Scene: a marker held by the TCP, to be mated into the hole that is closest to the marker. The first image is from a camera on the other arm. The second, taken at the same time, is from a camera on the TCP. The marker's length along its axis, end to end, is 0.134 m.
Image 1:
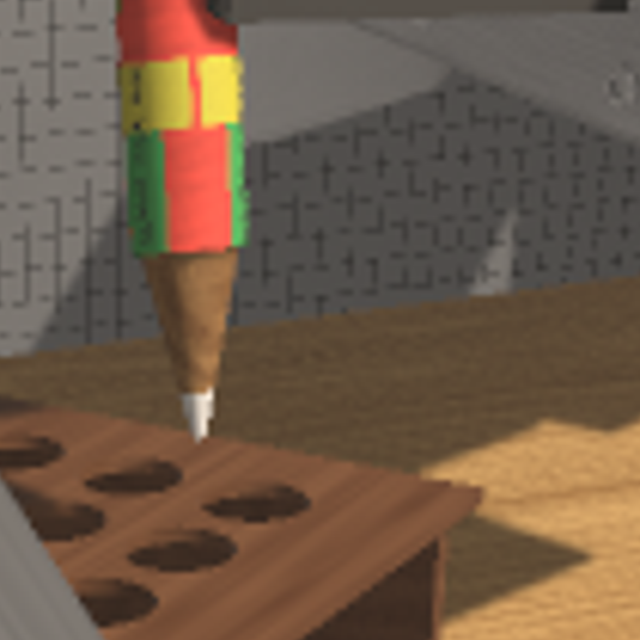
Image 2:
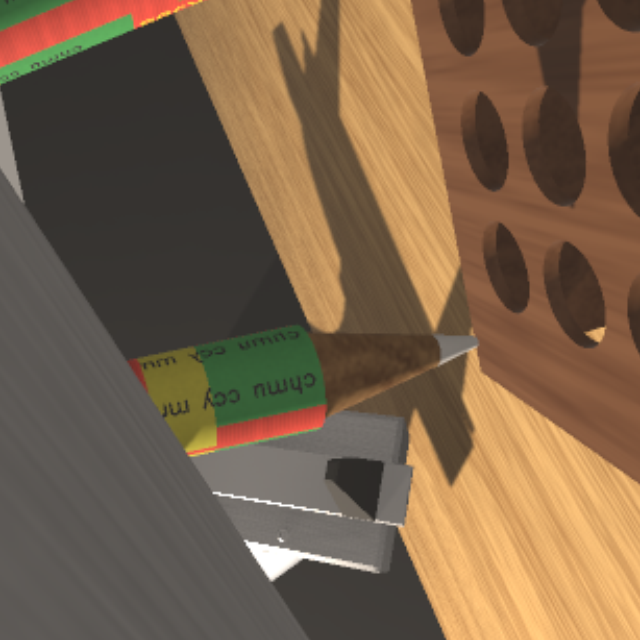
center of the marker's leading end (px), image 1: [199, 437]
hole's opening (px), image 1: [179, 549]
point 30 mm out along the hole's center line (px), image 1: [182, 298]
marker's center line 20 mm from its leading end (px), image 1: [189, 261]
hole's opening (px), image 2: [572, 294]
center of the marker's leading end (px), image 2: [475, 341]
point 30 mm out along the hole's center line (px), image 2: [332, 371]
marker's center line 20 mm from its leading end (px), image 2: [317, 375]
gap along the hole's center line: 13.1 mm
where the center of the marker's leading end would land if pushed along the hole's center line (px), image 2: [586, 306]
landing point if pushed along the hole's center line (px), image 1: [197, 542]

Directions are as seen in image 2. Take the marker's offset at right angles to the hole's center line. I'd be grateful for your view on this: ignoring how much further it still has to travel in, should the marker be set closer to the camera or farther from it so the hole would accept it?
farther

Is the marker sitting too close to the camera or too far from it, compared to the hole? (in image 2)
Too close

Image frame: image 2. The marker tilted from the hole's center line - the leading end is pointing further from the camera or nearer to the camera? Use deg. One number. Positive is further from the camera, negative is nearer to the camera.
10

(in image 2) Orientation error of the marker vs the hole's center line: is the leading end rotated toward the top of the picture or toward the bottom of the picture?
down

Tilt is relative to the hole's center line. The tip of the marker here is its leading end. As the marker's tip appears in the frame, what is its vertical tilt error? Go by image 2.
Tip tilted down

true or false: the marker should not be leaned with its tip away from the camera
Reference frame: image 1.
false

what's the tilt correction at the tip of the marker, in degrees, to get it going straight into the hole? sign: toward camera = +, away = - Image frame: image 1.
-11°
